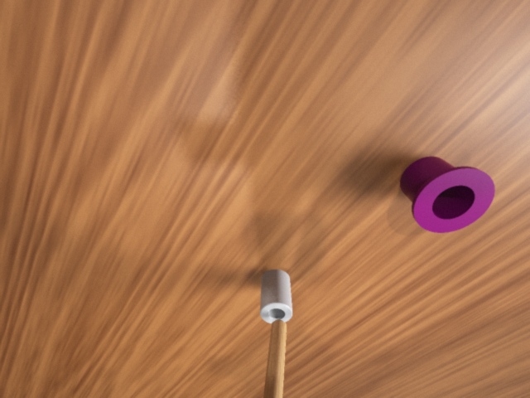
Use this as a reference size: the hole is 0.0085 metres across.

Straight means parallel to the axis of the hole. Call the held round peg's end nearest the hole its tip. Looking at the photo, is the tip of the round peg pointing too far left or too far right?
It's pointing too far right.
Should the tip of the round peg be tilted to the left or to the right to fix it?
The tip should be tilted to the left.
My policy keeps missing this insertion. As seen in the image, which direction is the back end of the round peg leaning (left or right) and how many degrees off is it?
Left, 6 degrees
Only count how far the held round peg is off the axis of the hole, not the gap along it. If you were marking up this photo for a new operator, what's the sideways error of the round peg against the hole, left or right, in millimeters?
Right, 1.6 mm
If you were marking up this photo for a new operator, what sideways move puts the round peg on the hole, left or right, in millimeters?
Left, 1.6 mm
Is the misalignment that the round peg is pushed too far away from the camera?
Yes
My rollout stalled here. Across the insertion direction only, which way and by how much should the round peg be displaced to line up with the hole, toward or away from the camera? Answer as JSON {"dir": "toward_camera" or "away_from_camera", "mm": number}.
{"dir": "toward_camera", "mm": 1.6}
